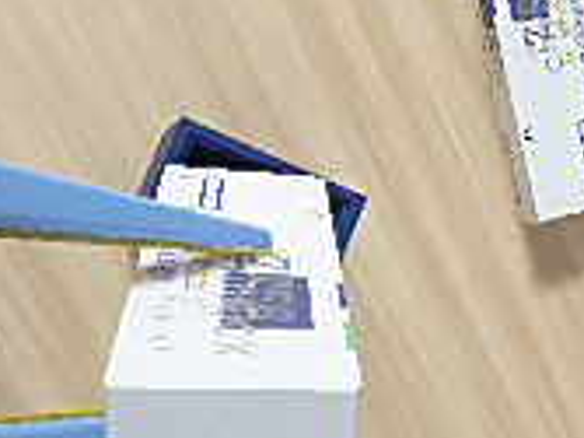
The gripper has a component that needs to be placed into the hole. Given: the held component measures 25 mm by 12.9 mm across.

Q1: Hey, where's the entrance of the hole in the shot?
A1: (255, 214)
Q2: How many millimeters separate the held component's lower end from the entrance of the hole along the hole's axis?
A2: Unclear when looking along the axis: about 0 to 16 mm. A side view would help.
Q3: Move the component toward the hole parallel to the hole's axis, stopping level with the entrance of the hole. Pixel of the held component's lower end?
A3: (242, 207)
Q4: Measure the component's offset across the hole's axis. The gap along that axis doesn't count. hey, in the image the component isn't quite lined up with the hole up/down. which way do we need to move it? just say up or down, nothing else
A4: down
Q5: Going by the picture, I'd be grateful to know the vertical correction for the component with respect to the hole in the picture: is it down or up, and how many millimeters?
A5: Down, 1.4 mm
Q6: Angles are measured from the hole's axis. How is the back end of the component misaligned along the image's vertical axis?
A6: Tilted down
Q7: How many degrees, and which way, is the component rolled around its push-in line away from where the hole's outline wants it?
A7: 21° counterclockwise.
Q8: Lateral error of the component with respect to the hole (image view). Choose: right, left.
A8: Left
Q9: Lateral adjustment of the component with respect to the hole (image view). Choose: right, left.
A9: Right
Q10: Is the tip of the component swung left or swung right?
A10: It's swung right.
